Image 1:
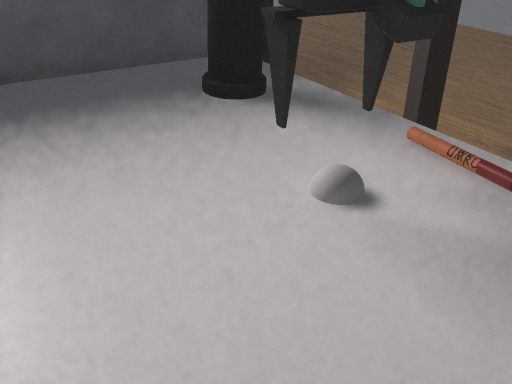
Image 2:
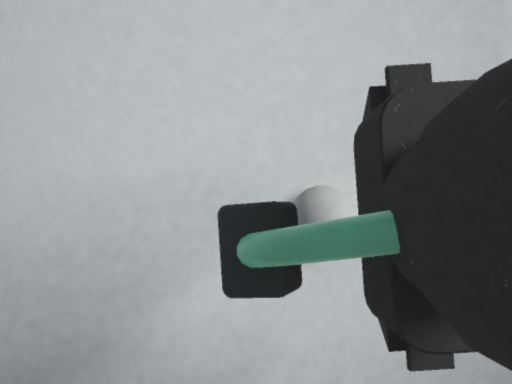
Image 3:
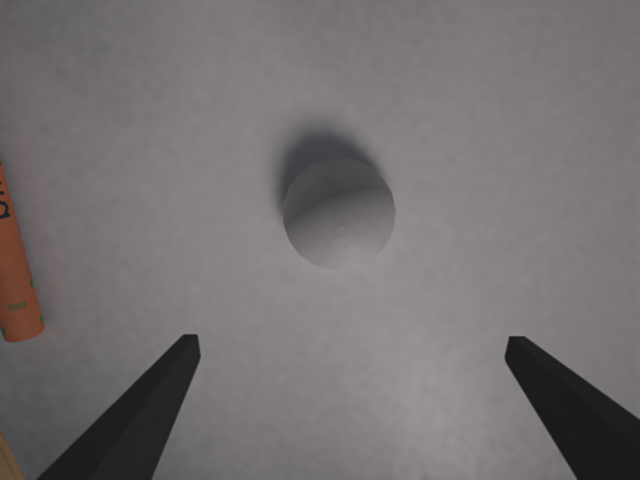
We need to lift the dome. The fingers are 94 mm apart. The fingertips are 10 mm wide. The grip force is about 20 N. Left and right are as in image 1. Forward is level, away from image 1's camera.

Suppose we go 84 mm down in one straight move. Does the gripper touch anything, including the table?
Yes.
